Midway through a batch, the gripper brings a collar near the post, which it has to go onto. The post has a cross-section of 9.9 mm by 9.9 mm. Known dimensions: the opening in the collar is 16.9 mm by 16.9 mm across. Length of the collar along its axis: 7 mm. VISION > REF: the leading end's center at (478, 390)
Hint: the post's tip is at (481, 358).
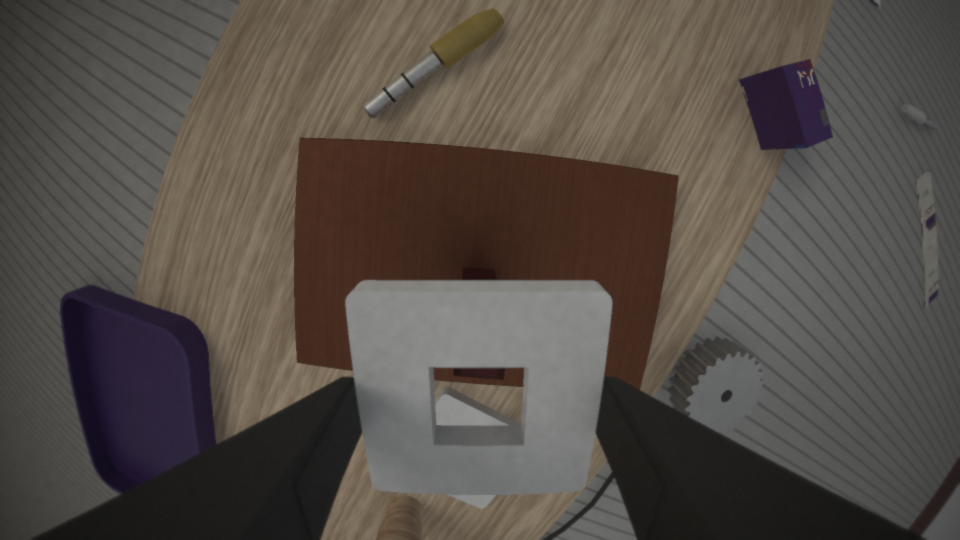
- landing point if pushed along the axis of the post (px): (478, 386)

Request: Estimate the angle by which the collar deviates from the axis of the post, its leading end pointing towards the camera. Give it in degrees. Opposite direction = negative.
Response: 3
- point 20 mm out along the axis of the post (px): (484, 413)
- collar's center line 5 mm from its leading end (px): (478, 404)
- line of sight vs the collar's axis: 31 degrees

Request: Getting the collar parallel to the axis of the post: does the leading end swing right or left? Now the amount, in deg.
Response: left, 1 degree
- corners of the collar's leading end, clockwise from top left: (355, 279), (602, 279), (578, 470), (378, 470)
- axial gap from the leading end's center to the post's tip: 2 mm

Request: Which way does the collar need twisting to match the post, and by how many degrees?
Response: Clockwise, 5°

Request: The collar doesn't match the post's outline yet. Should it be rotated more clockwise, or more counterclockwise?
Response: It should be rotated more clockwise.

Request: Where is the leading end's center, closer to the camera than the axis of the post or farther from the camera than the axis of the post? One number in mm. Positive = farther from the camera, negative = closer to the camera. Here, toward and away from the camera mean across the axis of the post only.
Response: 6

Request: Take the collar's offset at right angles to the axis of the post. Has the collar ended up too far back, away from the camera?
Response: Yes
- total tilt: 3 degrees
